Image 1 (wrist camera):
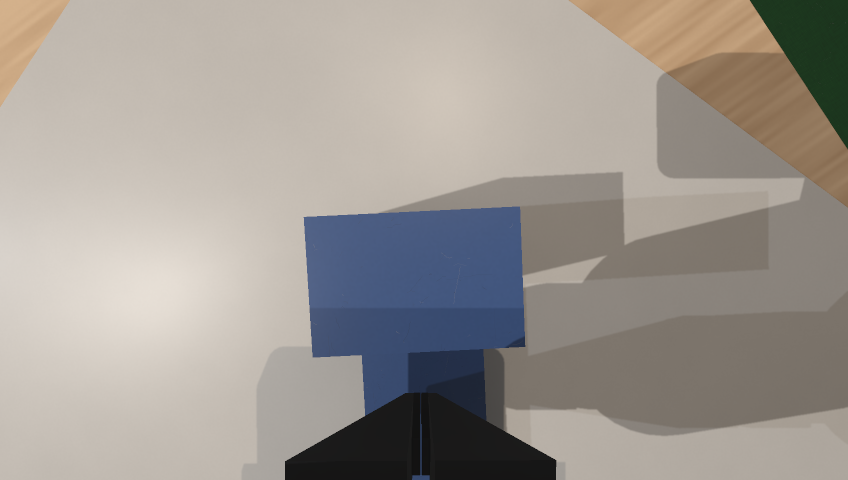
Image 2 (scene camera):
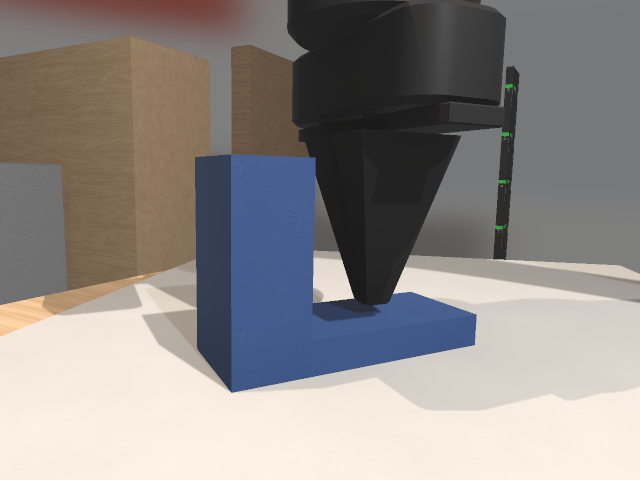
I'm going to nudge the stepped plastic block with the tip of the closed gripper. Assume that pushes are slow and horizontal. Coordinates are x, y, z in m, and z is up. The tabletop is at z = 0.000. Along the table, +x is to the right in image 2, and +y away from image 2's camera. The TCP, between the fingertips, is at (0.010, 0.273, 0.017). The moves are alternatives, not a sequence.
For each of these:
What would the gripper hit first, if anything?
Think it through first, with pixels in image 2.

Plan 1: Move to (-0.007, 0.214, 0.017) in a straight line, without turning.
Path of the gripper's tip: (371, 301) to (333, 354)
Height above the table: 0.017 m to 0.017 m
After 0.028 m, a finger hits the stepped plastic block at (310, 157).
Answer: The stepped plastic block

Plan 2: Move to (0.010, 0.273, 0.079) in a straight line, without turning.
Path of the gripper's tip: (371, 301) to (376, 147)
Height above the table: 0.017 m to 0.079 m
Nothing is in the way.
Answer: Nothing
